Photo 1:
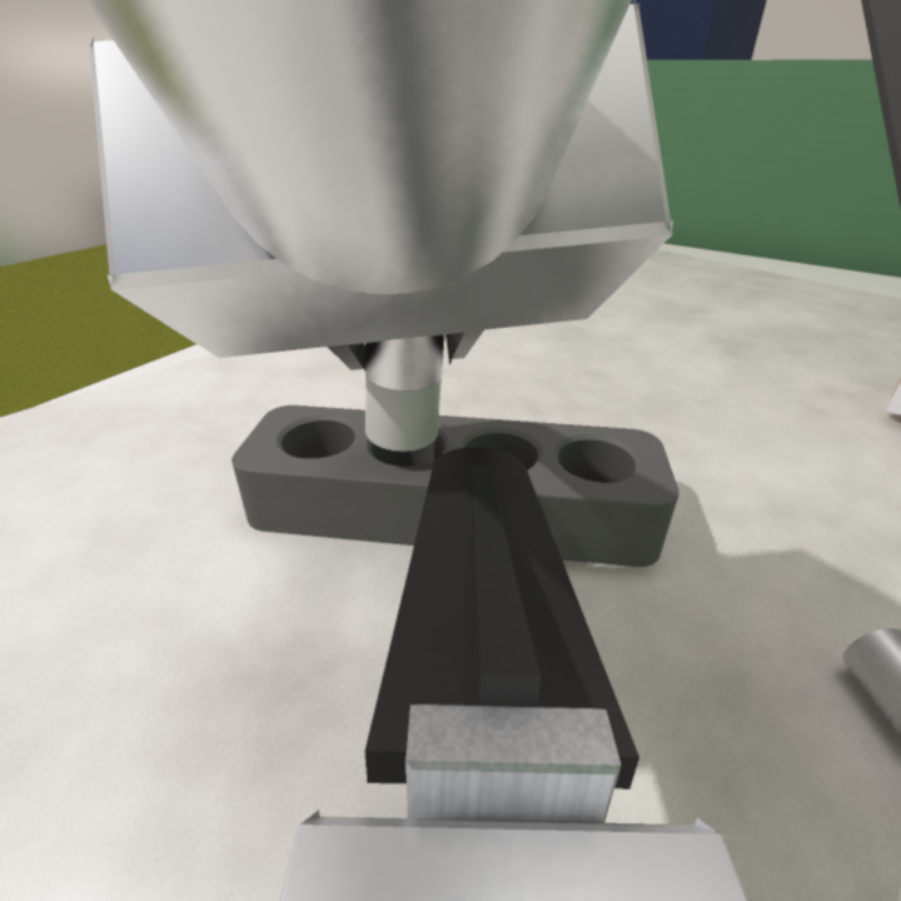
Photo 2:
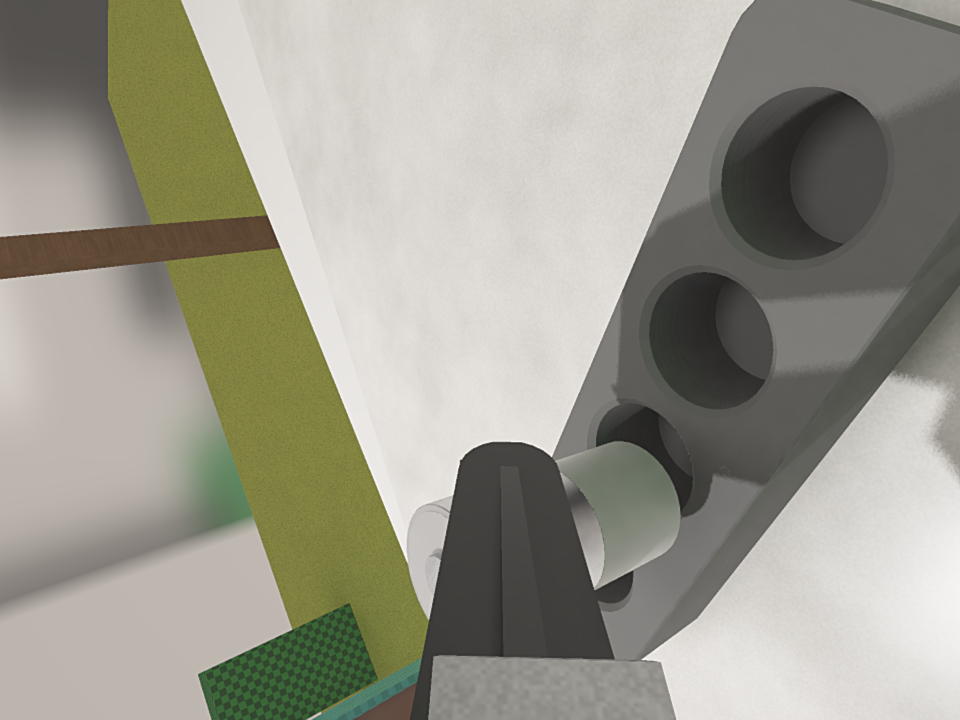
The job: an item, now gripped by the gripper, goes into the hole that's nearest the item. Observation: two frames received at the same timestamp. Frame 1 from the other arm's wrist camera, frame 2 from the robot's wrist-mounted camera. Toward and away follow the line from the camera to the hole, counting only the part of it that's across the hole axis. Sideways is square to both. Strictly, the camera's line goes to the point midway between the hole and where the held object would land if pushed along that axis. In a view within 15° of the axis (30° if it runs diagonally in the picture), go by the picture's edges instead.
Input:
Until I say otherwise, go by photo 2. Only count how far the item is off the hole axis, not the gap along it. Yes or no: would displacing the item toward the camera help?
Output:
No
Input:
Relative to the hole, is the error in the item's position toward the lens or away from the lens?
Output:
Toward the lens
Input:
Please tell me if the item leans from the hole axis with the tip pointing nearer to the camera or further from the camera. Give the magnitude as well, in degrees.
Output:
further, 3 deg
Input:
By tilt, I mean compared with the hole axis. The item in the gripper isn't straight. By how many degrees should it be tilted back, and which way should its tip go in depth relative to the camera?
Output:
3°, tip toward the camera
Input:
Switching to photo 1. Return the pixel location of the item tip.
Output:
(401, 431)
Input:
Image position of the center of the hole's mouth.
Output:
(407, 442)
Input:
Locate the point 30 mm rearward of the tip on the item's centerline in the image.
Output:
(404, 355)
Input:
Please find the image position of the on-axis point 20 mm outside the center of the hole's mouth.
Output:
(405, 396)
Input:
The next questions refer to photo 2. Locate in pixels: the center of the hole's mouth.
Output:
(636, 463)
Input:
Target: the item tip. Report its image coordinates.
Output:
(630, 499)
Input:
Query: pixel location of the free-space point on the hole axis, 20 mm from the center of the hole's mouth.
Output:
(576, 491)
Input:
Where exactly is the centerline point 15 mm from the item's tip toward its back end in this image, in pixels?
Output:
(583, 519)
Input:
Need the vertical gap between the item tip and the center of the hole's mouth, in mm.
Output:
9 mm
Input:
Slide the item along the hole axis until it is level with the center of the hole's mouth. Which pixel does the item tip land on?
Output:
(656, 485)
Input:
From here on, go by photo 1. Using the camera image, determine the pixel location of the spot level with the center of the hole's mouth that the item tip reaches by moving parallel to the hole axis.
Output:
(402, 452)
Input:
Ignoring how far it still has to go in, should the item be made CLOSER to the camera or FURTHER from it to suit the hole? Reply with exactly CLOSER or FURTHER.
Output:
FURTHER
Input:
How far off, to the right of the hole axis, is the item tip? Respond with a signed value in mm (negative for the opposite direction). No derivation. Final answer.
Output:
-2
